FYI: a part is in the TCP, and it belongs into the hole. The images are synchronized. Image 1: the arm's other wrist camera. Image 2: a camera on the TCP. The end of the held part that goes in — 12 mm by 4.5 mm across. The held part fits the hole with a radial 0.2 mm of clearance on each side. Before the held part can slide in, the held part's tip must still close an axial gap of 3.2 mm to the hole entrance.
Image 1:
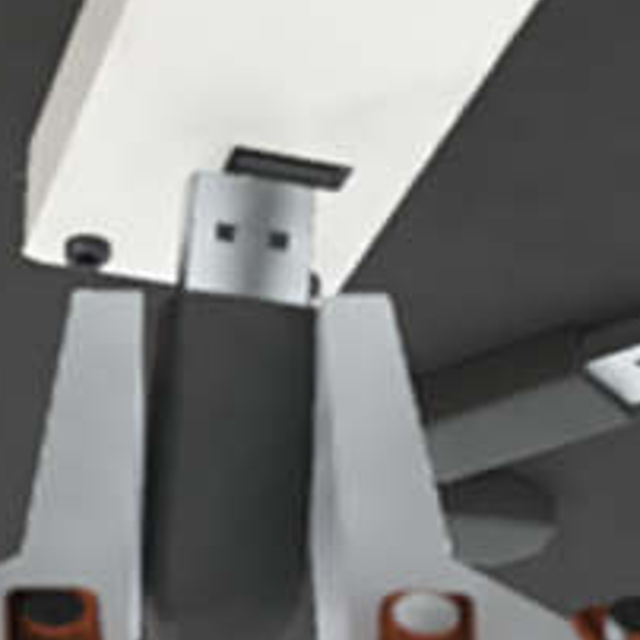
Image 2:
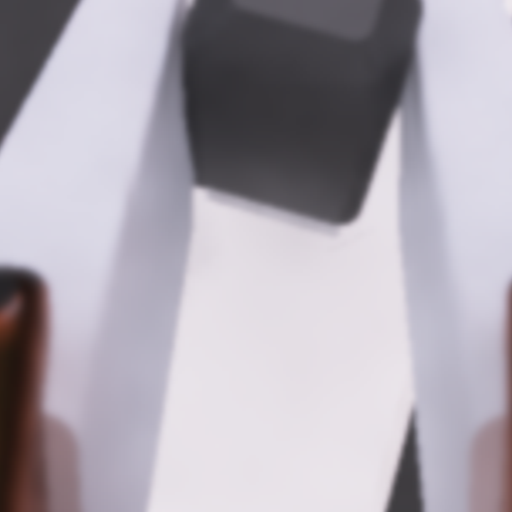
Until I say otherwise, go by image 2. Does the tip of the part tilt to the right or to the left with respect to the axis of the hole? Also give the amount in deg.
Left, 4 degrees
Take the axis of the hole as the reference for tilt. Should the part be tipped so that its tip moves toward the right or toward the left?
Its tip should move toward the right.
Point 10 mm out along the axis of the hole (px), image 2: x=230, y=172
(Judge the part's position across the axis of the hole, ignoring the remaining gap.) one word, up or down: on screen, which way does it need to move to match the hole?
up
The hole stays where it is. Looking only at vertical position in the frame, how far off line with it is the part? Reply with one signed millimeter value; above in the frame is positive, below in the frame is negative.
-2.1 mm
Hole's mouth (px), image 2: x=237, y=171
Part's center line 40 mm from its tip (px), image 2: x=304, y=20
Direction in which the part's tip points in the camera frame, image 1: [0.08, -0.98, 0.17]
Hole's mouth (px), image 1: x=288, y=169
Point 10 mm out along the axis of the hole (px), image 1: x=289, y=257
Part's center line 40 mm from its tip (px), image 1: x=217, y=602
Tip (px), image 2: x=277, y=195
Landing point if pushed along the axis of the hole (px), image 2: x=278, y=194
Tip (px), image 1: x=249, y=184
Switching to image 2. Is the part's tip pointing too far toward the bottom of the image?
Yes
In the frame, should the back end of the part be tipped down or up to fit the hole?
down
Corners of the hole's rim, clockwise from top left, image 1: x=234, y=144, x=356, y=166, x=339, y=193, x=219, y=172
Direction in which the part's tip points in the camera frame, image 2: [-0.07, 0.47, 0.88]
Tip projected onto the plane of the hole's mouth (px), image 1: x=249, y=156
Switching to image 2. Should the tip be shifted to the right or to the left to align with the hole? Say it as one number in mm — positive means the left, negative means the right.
+3.8
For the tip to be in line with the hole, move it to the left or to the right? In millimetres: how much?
Left, 3.8 mm
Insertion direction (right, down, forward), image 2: [0.00, 0.18, 0.98]
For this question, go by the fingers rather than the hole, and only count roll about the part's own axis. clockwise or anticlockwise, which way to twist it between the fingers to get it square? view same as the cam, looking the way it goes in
anticlockwise
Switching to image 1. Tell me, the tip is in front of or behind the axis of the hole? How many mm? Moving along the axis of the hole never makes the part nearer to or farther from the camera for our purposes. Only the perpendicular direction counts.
In front, 2.2 mm
